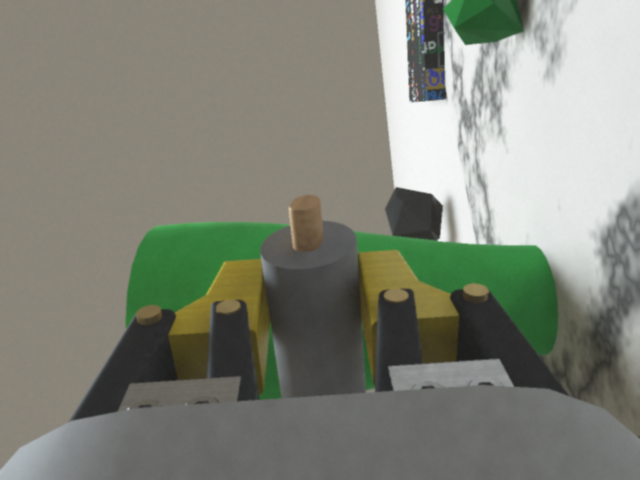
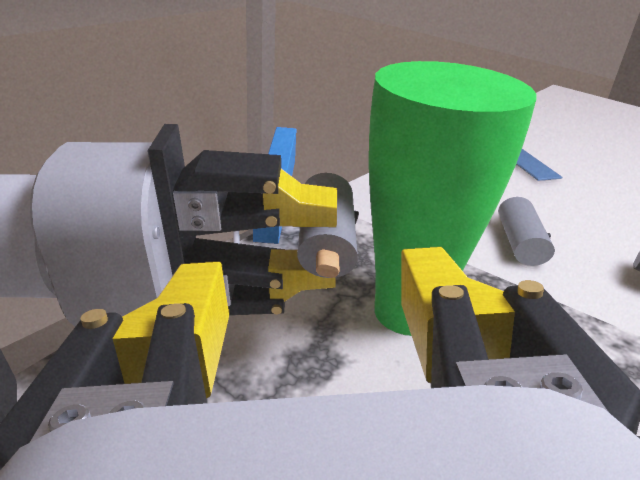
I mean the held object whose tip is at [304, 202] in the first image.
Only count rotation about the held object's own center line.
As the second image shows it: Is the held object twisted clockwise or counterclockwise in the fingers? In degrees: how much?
clockwise, 16°
